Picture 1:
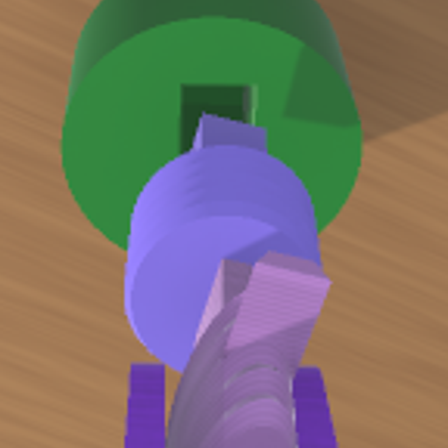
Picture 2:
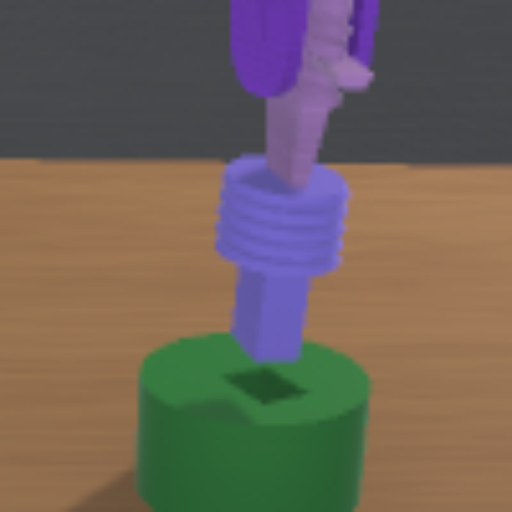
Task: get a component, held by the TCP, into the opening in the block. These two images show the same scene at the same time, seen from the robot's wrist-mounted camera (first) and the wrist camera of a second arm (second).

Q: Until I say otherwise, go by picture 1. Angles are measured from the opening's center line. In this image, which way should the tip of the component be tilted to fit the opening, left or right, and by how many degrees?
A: Left, 2 degrees
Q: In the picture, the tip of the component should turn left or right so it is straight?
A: left
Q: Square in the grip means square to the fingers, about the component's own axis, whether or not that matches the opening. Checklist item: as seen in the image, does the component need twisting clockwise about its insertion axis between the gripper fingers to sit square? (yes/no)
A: No
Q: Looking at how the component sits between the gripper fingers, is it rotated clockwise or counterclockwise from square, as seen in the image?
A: Clockwise
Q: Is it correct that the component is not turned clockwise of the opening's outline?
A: No
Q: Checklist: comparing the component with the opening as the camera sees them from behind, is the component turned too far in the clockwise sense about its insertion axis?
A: Yes
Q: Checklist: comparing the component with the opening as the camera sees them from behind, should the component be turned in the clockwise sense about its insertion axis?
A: No
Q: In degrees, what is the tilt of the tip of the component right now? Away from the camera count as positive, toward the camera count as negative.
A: +3°
